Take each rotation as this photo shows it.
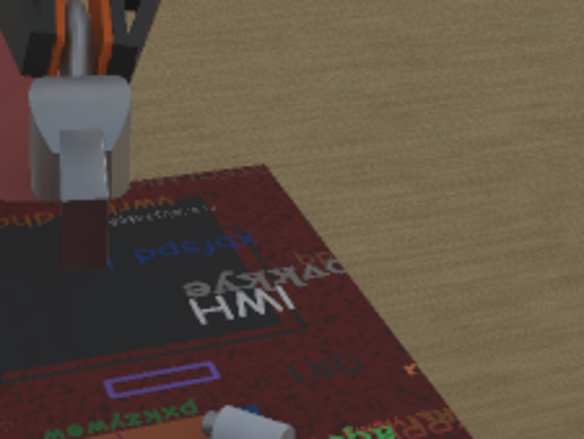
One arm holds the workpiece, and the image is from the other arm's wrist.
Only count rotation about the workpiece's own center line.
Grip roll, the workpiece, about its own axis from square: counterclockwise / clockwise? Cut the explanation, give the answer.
Counterclockwise

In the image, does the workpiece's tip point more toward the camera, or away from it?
Toward
